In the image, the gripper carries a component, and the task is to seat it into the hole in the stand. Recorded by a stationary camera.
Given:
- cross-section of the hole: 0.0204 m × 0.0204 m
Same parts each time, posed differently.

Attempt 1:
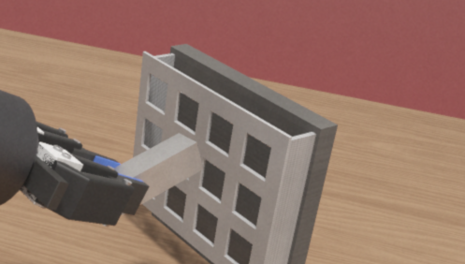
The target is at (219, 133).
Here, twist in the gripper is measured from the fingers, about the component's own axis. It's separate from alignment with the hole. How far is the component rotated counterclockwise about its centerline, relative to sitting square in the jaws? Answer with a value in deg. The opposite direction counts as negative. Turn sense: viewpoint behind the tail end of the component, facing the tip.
9

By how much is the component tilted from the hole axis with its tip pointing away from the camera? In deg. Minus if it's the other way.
-11

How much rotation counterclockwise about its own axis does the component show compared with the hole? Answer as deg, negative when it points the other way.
9

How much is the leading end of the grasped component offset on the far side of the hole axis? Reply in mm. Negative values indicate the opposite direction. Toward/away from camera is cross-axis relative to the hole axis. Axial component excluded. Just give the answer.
-5.2

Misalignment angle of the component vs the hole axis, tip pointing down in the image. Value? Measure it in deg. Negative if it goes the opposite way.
-14

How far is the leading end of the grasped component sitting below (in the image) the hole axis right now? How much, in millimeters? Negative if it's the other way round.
6.1

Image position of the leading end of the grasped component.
(191, 150)

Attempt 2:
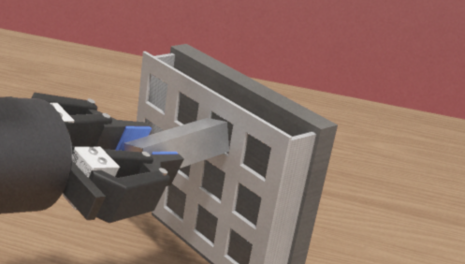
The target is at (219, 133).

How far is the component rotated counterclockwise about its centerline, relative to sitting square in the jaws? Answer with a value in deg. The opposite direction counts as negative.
26

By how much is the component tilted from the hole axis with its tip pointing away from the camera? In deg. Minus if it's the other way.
1

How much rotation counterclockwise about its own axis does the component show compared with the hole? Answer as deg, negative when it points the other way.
15

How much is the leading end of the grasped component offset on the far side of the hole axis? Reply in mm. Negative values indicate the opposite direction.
-0.2

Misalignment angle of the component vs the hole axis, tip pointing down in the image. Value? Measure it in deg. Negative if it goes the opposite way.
-3

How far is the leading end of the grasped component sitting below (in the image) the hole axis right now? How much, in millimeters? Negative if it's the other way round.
0.4

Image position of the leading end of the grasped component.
(218, 134)

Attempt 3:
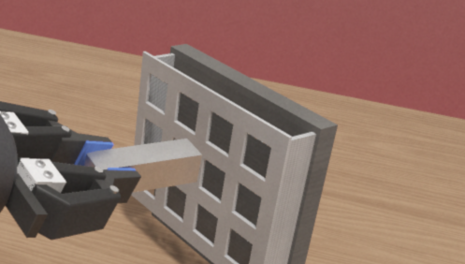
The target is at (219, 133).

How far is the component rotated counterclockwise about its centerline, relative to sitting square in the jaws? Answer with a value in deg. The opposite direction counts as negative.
8

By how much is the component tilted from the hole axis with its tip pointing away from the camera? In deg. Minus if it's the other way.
-8

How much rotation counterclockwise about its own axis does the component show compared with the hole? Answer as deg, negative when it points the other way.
-4

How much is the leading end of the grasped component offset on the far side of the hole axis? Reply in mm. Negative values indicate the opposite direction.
-9.6

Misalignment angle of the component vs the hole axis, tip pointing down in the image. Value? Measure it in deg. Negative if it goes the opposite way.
5

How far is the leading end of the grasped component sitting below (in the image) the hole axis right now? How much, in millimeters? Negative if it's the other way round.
11.3

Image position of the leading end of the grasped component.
(192, 160)

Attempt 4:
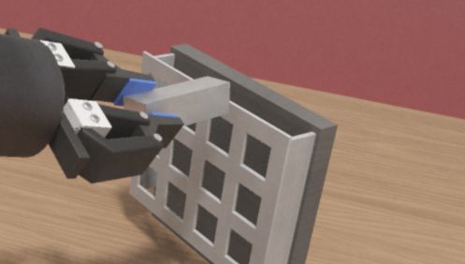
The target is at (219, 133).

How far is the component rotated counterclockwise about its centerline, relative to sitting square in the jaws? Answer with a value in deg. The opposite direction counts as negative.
31

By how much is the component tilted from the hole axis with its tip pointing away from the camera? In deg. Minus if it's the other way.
4

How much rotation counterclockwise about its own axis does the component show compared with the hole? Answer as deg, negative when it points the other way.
9

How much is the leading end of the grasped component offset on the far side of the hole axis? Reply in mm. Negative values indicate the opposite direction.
-16.0

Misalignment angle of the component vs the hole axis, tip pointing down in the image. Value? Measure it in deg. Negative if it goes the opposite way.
-3

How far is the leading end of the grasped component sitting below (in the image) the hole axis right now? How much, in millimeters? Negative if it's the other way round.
-22.3

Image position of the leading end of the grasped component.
(218, 94)

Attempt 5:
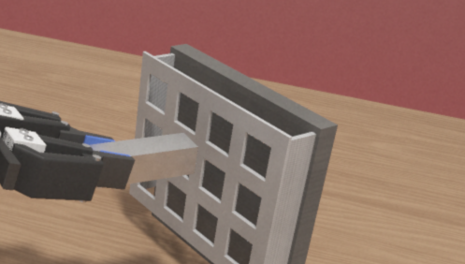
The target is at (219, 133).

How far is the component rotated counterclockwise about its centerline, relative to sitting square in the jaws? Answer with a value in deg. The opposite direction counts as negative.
-5

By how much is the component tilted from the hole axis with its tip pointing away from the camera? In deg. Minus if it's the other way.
-8

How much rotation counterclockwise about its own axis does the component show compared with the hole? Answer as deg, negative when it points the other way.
-1

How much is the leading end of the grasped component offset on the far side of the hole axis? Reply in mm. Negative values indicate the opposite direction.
6.1

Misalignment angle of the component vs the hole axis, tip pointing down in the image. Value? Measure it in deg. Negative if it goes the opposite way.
5

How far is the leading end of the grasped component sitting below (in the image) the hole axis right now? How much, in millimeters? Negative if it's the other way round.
7.2

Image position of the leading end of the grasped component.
(189, 153)

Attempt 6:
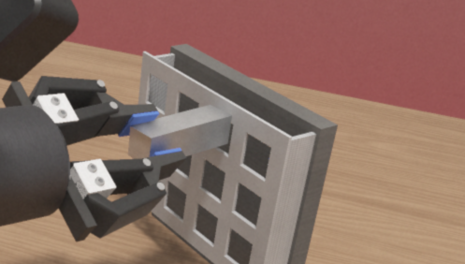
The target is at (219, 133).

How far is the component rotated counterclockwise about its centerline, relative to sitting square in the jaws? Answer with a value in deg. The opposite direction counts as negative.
31

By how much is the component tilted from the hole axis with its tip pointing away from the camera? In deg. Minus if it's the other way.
5

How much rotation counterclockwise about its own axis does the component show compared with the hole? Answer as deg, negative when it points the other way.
1

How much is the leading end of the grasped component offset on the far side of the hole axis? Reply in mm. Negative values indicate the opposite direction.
-3.7

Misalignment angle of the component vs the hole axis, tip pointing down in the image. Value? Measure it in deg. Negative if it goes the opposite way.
-2

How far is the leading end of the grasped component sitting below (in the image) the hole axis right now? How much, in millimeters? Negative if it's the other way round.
-5.4

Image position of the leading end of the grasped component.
(219, 124)

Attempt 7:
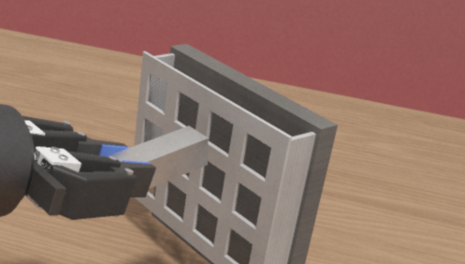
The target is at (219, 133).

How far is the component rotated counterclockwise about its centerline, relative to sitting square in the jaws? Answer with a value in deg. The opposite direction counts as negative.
0

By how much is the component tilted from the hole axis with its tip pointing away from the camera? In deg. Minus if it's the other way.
-3

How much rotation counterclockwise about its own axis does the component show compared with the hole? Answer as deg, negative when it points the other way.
0

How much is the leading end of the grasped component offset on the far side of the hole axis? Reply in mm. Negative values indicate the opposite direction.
1.2

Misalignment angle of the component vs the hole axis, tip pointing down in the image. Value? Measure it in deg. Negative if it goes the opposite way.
-6

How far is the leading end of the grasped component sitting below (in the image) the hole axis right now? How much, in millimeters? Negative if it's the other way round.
3.9

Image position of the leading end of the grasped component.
(198, 145)

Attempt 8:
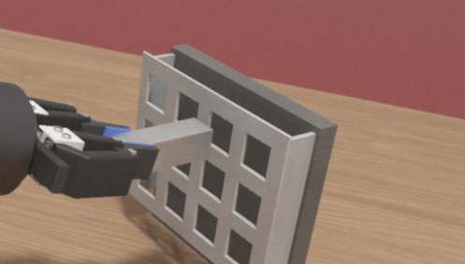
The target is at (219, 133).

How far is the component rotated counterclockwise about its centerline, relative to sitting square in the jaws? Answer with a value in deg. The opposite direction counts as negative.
0

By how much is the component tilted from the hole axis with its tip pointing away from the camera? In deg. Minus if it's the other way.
0

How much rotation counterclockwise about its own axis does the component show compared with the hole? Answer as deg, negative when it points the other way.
0

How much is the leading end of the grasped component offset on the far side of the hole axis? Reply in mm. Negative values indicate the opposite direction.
0.0

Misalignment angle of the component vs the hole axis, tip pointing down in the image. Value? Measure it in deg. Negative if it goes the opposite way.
0

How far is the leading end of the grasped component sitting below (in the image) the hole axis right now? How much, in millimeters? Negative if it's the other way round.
0.0

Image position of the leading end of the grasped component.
(201, 137)
